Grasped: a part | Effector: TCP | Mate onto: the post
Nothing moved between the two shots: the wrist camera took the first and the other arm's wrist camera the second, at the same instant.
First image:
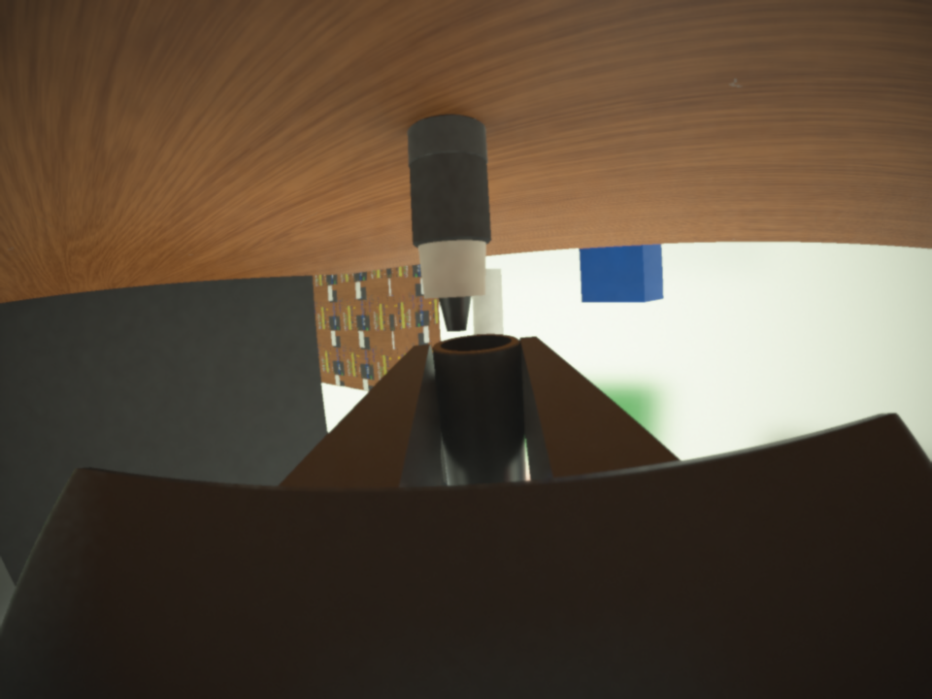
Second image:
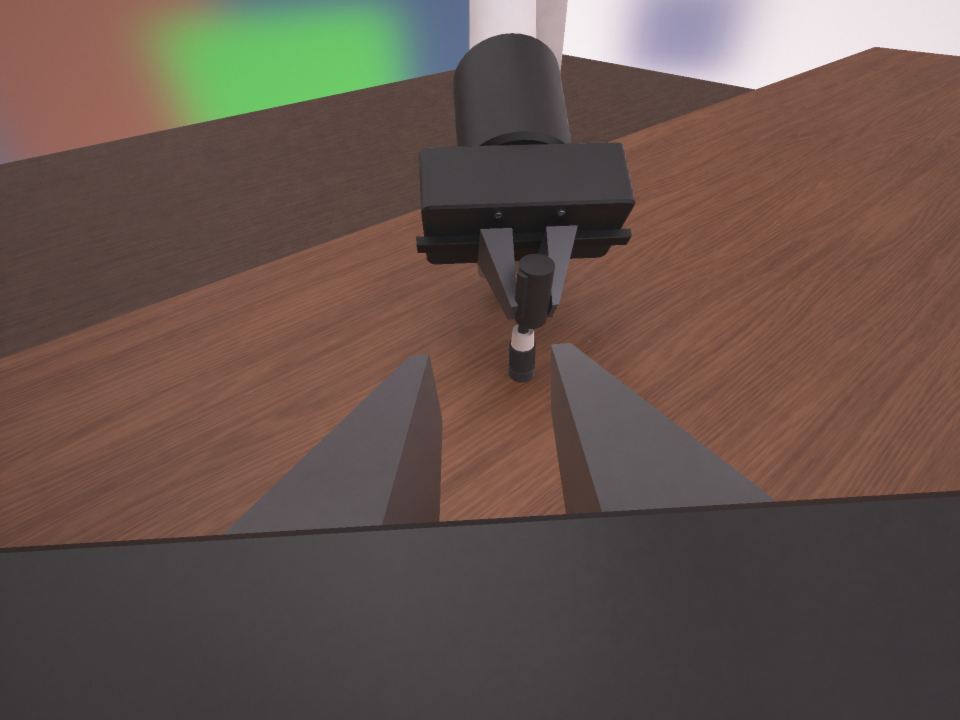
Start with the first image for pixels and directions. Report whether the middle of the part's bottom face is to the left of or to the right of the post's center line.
Right
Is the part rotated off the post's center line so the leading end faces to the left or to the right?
Left
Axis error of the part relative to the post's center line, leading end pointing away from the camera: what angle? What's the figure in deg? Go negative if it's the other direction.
-5
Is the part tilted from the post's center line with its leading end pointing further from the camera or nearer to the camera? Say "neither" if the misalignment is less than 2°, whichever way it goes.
Nearer
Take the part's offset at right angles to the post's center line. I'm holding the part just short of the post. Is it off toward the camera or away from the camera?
It's off away from the camera.
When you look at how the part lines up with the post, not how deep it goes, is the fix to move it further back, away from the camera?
No
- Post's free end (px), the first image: (456, 331)
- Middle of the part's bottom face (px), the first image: (475, 342)
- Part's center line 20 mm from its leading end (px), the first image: (483, 430)
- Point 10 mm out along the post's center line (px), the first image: (459, 378)
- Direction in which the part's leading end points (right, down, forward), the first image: [-0.09, -0.97, -0.23]
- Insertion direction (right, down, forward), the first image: [-0.05, -0.99, -0.14]
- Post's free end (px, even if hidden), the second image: (523, 320)
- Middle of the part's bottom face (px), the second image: (530, 318)
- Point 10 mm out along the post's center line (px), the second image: (524, 306)
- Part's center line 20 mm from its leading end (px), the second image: (533, 290)
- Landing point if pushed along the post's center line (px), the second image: (530, 321)
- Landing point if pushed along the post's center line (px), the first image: (475, 329)
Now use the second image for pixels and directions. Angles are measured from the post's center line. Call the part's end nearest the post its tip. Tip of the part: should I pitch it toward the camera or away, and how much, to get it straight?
Toward, 5°
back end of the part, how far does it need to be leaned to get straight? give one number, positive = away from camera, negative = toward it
+5°
